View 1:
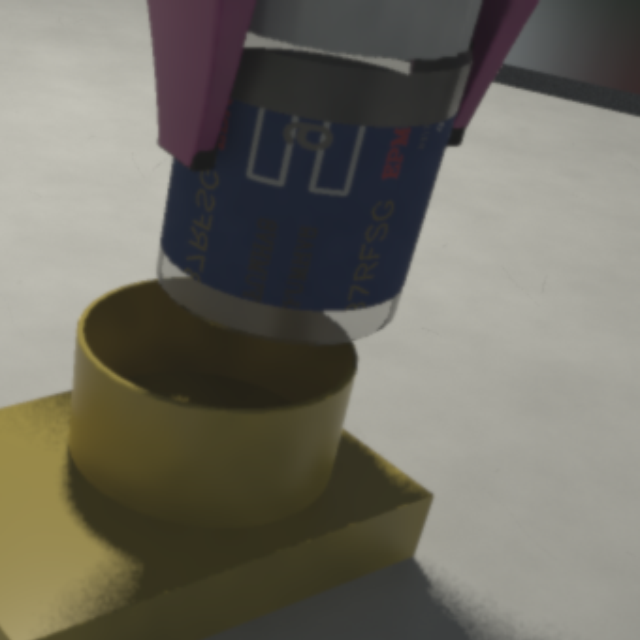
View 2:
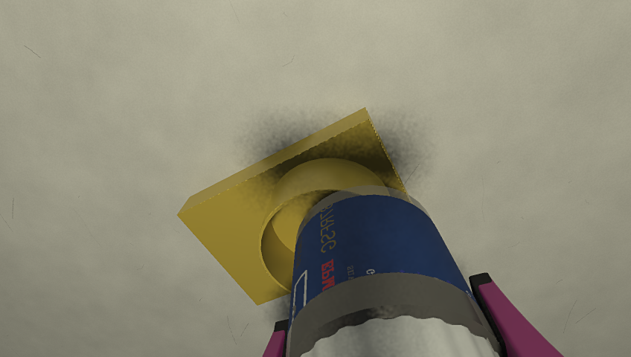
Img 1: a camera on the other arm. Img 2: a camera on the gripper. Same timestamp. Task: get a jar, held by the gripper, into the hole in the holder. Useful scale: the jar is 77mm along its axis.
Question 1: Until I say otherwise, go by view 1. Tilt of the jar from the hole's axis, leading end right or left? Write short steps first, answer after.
Leading end at [273, 292]
50 mm back along its center line: [319, 91]
If it were straight, that would be at [311, 92]
The difference has a component of 7.4 px right
At about 4.37 px/mm, that's 7.4 / 4.37 = 1.7 mm
Its rear end leans asin(1.7 / 50) = 2° that way, so its leading end points left
Answer: left
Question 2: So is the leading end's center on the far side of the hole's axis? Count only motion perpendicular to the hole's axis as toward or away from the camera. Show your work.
View 1: leading end at [273, 292], hole at [216, 337]
View 2: leading end at [364, 243], hole at [329, 252]
Let g be the gap along the axis, d the offset away from view 1's camera, and s the offset to the right in view 1
s ≈ 12.3 mm
In view 1 it looks 13.4 mm out along the axis: 0.89 g + 0.46 d - 0.01 s = 13.4
In view 2 it looks -4.2 mm out along the axis: 0.66 g - 0.73 d + 0.18 s = -4.2
Solving: g = 7.3 mm, d = 15.4 mm
Answer: yes
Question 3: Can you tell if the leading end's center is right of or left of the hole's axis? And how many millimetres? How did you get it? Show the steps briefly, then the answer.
Leading end at [273, 292], hole at [216, 337]
Gap along the axis ≈ 7.3 mm
Pushed straight in, it lands at [268, 317]
Its miss has a component of 47.8 px right
Scale that way ≈ 3.89 px/mm
Offset = 47.8 / 3.89 = 12.3 mm
Answer: 12.3 mm right
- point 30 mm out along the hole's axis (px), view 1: [235, 223]
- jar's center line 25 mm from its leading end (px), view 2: [372, 284]
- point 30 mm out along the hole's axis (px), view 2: [329, 301]
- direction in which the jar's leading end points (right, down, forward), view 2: [0.00, -0.46, 0.89]
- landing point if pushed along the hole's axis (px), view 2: [363, 233]
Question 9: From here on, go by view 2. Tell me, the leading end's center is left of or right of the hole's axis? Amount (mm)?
16.5 mm right
